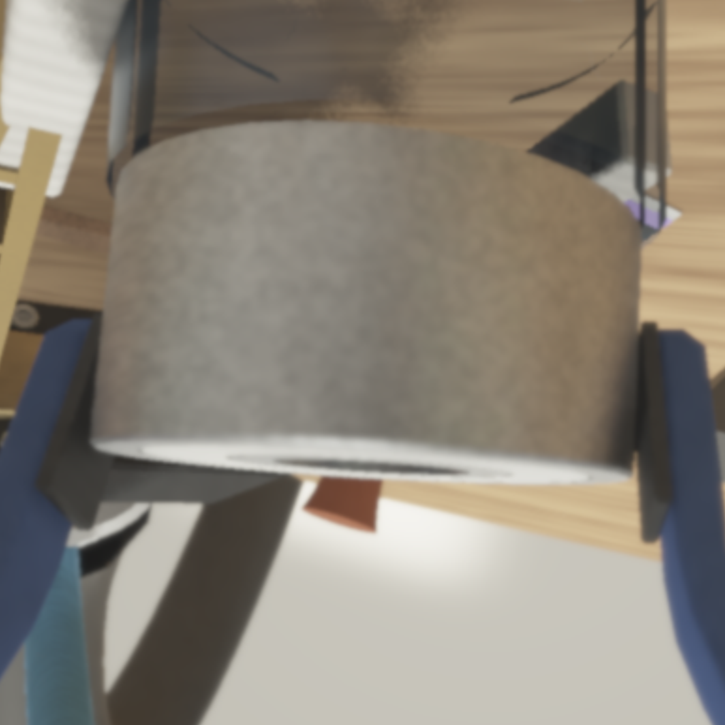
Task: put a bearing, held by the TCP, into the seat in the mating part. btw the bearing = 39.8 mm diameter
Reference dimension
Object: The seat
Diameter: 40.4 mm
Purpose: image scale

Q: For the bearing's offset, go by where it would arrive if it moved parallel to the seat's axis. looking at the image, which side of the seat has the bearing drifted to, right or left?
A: left
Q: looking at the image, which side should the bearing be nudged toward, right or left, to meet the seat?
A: right
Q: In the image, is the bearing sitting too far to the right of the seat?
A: No
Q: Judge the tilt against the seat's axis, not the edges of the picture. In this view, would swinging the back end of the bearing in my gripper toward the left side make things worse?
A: Yes
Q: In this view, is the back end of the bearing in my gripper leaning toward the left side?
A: Yes
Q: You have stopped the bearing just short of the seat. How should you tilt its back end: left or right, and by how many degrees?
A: Right, 2°
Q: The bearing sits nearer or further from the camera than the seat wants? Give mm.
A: Nearer, 2.3 mm.
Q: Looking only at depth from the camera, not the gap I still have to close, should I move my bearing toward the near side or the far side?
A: Toward the far side.
